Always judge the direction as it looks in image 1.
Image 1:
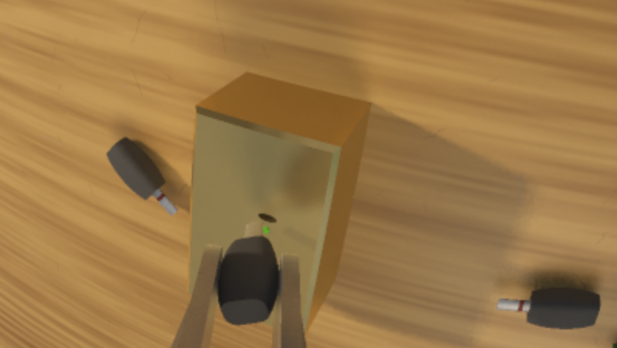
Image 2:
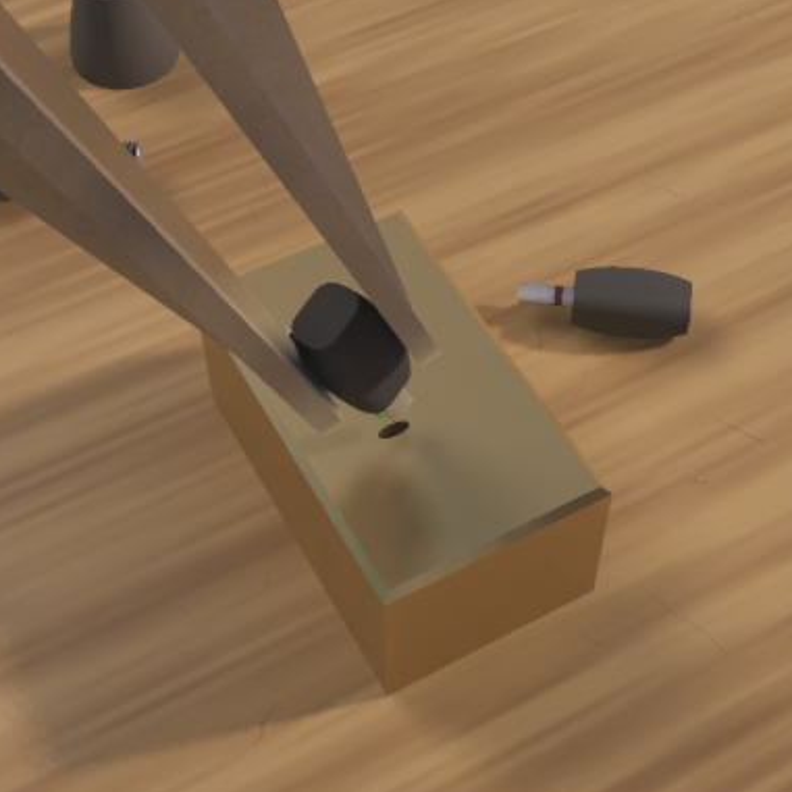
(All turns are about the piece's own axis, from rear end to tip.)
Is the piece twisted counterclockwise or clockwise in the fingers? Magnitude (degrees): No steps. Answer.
21.4° counterclockwise
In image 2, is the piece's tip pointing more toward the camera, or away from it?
away
